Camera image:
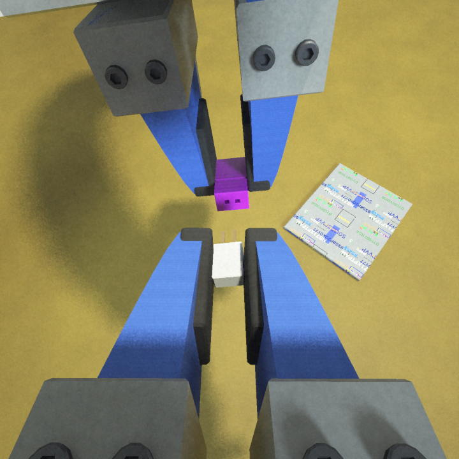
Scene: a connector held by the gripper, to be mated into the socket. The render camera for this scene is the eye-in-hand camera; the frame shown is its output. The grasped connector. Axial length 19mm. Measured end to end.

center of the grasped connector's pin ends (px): (228, 231)
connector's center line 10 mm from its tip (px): (228, 256)
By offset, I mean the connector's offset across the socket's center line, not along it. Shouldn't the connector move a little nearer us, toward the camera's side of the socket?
Yes
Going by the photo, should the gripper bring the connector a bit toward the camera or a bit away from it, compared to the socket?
A bit toward the camera, 2 mm.
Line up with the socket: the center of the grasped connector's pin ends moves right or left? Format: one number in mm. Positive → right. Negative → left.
1
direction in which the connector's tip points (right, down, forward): [0.00, -0.67, 0.74]
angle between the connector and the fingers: 0°
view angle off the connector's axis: 43°
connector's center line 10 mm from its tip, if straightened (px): (228, 256)
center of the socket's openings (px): (232, 201)
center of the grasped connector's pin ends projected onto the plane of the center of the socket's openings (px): (229, 207)
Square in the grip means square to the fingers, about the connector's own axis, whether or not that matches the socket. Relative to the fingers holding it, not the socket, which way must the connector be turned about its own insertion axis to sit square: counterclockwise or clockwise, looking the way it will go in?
Clockwise
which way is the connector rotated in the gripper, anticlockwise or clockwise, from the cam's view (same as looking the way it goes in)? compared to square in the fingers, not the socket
anticlockwise
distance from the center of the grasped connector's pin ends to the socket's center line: 3 mm
